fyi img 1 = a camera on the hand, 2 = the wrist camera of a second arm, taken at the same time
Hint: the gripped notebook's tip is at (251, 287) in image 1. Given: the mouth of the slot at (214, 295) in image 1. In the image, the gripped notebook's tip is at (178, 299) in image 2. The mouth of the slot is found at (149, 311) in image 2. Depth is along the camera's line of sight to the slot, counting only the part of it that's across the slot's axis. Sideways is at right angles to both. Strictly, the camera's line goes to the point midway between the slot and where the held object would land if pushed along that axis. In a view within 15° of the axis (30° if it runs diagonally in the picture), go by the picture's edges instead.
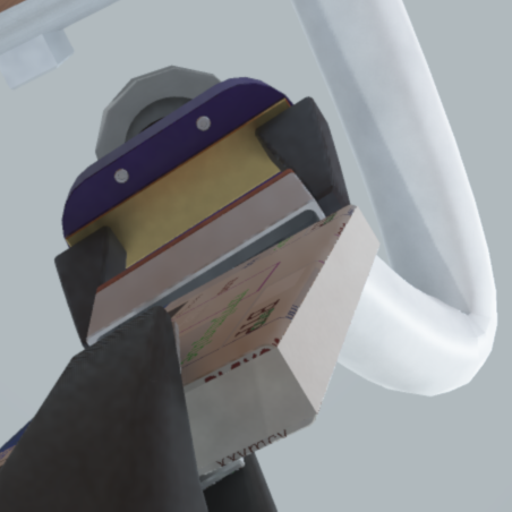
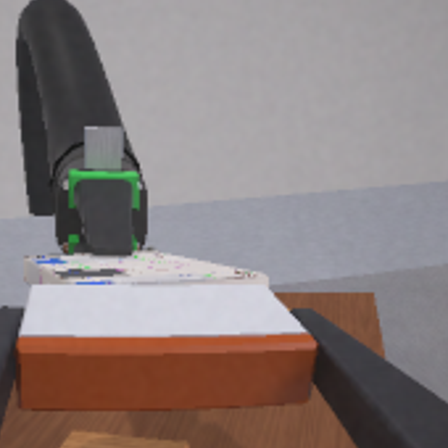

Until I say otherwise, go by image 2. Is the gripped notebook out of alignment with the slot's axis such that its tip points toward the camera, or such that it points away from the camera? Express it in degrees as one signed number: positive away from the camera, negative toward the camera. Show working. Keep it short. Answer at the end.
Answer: Tip at (178, 299)
50 mm back along its center line: (120, 277)
If it were straight, that would be at (155, 250)
The difference has a component of 10.9 px away from the camera
At about 2.79 px/mm, that's 10.9 / 2.79 = 3.9 mm
Its rear end leans asin(3.9 / 50) = 4° that way, so its tip points toward the camera
Answer: -4
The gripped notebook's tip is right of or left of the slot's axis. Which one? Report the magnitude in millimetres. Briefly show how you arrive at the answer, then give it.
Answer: Tip at (178, 299), slot at (149, 311)
Gap along the axis ≈ 8.5 mm
Pushed straight in, it lands at (183, 310)
Its miss has a component of 31.5 px right
Scale that way ≈ 4.02 px/mm
Offset = 31.5 / 4.02 = 7.8 mm
Answer: 7.8 mm right
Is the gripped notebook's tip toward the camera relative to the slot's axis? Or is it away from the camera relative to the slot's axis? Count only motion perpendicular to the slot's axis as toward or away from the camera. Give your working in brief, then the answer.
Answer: Tip at (178, 299), slot at (149, 311)
Gap along the axis ≈ 8.5 mm
Pushed straight in, it lands at (183, 310)
Its miss has a component of 11.4 px away from the camera
Scale that way ≈ 3.69 px/mm
Offset = 11.4 / 3.69 = 3.1 mm
Answer: away
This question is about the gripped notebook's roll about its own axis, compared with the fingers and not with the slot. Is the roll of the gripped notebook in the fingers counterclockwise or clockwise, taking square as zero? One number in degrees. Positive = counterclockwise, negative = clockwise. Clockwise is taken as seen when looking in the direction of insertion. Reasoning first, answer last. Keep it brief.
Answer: Across its tip, its midline runs from (178, 319) to (178, 279)
Square in the fingers, that would run from (178, 319) to (177, 279)
So it's rolled about 1° counterclockwise
Answer: 1
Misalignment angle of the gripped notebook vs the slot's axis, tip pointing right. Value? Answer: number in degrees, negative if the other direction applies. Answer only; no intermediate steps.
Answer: 17
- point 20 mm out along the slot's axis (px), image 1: (220, 326)
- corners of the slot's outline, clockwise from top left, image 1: (92, 341), (311, 205), (338, 249), (121, 381)
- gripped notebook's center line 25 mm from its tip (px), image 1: (222, 323)
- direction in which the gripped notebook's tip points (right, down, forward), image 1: [0.29, -0.18, 0.94]
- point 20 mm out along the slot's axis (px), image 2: (142, 286)
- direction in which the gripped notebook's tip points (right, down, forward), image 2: [0.28, 0.01, -0.96]
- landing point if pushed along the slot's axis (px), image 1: (247, 276)
